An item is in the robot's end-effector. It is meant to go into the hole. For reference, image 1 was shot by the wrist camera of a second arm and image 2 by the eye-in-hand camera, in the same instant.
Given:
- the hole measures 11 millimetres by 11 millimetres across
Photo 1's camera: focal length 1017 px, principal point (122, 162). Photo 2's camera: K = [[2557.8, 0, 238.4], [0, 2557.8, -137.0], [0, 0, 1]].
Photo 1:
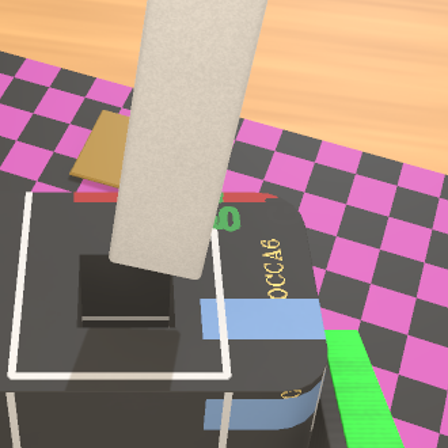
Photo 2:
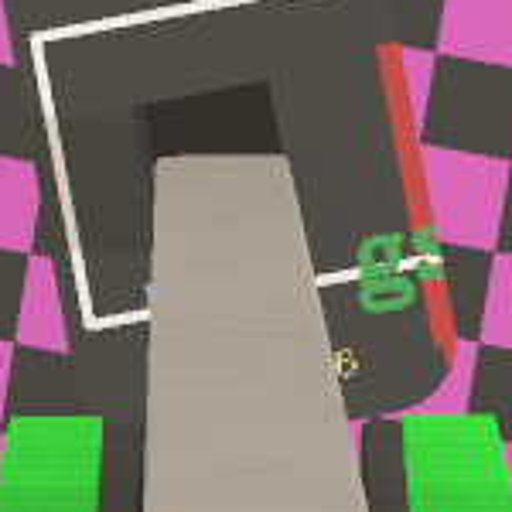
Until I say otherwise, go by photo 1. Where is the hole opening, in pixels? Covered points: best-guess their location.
(125, 289)
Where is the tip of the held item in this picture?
(161, 238)
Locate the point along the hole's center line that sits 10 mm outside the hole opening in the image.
(126, 229)
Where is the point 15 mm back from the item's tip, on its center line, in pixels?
(181, 134)
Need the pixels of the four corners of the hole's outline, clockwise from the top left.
(79, 254), (171, 254), (175, 327), (76, 327)
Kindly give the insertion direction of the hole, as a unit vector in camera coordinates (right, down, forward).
[0.00, 0.74, 0.67]
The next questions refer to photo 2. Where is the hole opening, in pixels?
(213, 161)
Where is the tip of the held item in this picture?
(222, 221)
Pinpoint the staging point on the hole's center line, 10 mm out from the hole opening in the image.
(211, 173)
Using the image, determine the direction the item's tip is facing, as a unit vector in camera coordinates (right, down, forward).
[-0.03, -0.08, 1.00]
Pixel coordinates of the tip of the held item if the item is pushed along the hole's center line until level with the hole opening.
(223, 209)
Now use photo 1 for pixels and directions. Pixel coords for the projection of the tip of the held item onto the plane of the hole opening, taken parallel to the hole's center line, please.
(159, 289)
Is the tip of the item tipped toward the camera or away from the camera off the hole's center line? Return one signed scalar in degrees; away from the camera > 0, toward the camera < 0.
-0.7
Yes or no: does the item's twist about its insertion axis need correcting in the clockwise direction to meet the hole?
No
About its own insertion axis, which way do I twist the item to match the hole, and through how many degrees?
Counterclockwise, through 10.6 degrees.
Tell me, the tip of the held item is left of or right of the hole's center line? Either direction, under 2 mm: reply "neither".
right
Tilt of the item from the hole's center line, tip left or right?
left
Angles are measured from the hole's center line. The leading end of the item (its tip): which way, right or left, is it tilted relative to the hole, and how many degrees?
Left, 6.3°
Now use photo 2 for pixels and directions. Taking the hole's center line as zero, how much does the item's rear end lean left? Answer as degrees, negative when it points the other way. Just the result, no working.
-1.7
